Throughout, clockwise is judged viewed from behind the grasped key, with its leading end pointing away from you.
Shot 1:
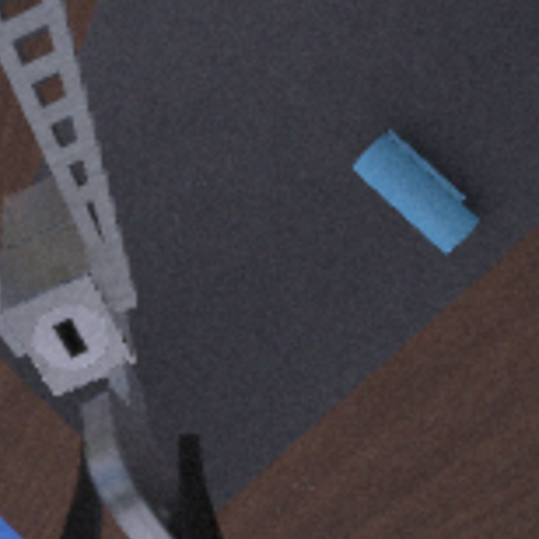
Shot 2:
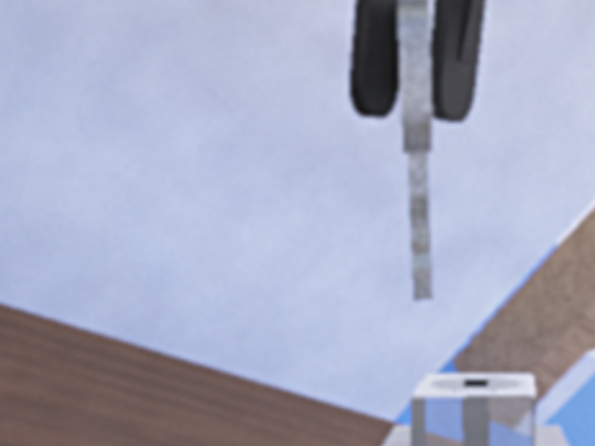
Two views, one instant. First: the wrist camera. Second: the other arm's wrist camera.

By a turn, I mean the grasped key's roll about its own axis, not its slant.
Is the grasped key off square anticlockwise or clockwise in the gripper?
Anticlockwise

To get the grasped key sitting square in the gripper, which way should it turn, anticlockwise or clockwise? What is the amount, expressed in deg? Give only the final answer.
29.6° clockwise
